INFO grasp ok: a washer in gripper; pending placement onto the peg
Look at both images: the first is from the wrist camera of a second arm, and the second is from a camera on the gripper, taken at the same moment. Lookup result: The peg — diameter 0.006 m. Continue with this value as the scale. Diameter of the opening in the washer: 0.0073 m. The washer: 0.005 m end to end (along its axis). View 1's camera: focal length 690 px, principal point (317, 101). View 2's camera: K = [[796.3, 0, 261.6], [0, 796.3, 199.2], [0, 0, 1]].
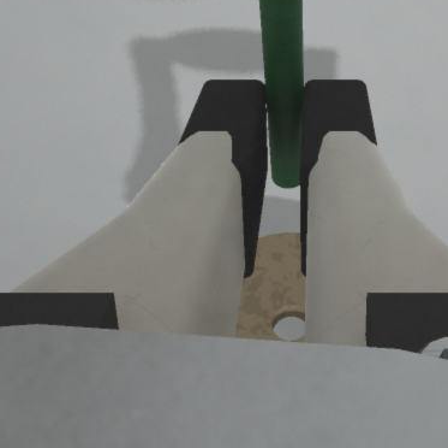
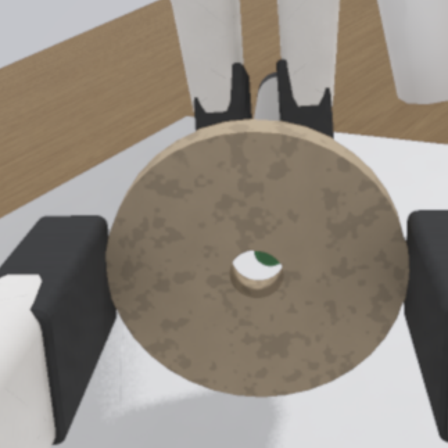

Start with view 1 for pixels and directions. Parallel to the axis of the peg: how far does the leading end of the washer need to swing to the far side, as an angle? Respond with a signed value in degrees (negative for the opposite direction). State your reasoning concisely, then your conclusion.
Leading end at (290, 322)
10 mm back along its center line: (291, 345)
If it were straight, that would be at (291, 347)
The difference has a component of 2.2 px to the far side
At about 4.68 px/mm, that's 2.2 / 4.68 = 0.5 mm
Its rear end leans asin(0.5 / 10) = 3° that way, so its leading end points to the near side
Answer: +3
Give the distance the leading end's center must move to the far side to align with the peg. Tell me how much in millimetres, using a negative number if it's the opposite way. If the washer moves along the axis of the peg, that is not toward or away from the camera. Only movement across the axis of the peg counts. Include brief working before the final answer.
View 1: leading end at (290, 322), peg at (288, 178)
View 2: leading end at (258, 257), peg at (270, 253)
Let g be the gap along the axis, d the offset away from view 1's camera, and s the offset to the right in view 1
s ≈ -0.9 mm
In view 1 it looks 27.4 mm out along the axis: 0.64 g - 0.76 d = 27.4
In view 2 it looks 0.6 mm out along the axis: 0.43 g + 0.9 d - 0.06 s = 0.6
Solving: g = 27.8 mm, d = -12.7 mm
Answer: +12.7
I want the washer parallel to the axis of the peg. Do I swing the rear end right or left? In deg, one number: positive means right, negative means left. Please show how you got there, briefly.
Leading end at (290, 322)
10 mm back along its center line: (291, 345)
If it were straight, that would be at (291, 347)
The difference has a component of 0.3 px left
At about 4.95 px/mm, that's 0.3 / 4.95 = 0.1 mm
Its rear end leans asin(0.1 / 10) = 1° that way, so its leading end points right
Answer: +1
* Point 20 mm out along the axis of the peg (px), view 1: (291, 244)
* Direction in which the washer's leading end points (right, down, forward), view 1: [0.01, -0.69, -0.72]
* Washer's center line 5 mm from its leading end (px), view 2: (256, 274)
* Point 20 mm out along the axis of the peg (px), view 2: (267, 309)
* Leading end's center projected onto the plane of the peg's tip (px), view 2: (264, 187)
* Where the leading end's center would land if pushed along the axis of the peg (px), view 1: (286, 237)
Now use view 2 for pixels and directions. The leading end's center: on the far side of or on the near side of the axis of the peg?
Near side
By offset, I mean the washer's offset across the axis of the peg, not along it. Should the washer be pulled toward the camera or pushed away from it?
pushed
